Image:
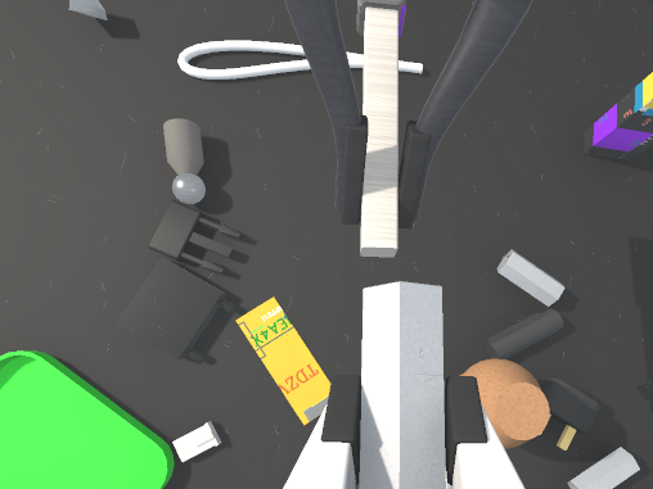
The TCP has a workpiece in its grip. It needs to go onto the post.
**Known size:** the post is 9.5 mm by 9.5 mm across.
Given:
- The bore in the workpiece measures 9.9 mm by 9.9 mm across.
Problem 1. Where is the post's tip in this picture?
(378, 252)
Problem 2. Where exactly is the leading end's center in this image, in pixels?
(404, 291)
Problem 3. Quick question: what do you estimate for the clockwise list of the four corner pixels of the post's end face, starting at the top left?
(361, 246), (398, 248), (393, 257), (360, 256)
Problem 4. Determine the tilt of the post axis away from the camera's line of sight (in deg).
74
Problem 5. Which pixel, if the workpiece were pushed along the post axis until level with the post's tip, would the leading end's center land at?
(404, 242)
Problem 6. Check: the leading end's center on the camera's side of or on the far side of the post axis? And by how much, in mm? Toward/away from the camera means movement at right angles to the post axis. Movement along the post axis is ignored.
9.6 mm to the camera's side
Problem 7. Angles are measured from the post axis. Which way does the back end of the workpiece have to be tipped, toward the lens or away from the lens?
Away from the lens
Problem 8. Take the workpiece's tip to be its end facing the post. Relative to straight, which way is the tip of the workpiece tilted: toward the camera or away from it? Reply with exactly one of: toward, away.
away
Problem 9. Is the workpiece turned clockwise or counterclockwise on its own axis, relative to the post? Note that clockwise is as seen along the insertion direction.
Counterclockwise
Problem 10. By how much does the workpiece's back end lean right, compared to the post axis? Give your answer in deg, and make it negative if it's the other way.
0
